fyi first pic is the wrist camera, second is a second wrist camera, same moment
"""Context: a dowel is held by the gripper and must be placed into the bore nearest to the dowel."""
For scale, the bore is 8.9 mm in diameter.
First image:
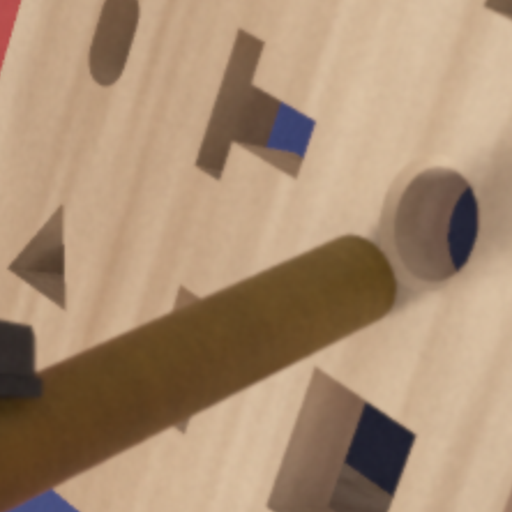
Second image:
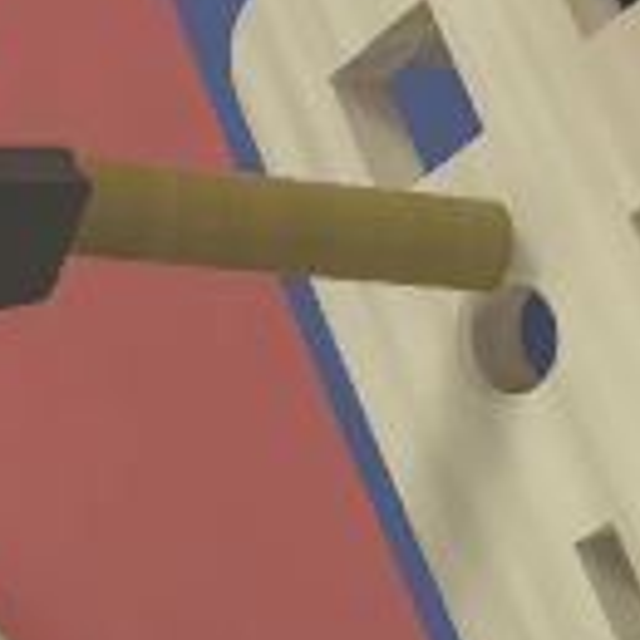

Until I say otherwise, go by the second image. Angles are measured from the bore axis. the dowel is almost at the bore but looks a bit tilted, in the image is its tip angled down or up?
its tip is angled down.

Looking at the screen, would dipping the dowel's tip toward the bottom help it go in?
No

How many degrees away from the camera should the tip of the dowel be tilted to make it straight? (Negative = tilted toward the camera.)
21°

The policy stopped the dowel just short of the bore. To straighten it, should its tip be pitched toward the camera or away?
Its tip should be pitched away from the camera.

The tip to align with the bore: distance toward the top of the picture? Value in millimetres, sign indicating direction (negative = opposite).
-7.2

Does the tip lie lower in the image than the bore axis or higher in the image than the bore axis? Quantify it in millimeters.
higher, 7.2 mm
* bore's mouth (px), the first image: (428, 223)
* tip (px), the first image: (358, 279)
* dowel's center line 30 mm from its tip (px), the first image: (91, 407)
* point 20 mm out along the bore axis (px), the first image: (226, 190)
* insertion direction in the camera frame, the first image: [0.60, 0.00, 0.80]
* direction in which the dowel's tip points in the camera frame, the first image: [0.47, -0.37, 0.80]
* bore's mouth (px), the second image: (506, 338)
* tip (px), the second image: (491, 246)
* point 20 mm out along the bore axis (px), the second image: (322, 359)
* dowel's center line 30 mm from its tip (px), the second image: (117, 209)
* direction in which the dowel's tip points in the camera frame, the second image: [0.85, 0.11, 0.51]
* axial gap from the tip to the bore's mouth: 1.5 mm
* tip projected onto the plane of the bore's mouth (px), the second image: (504, 245)
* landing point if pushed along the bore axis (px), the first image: (372, 280)
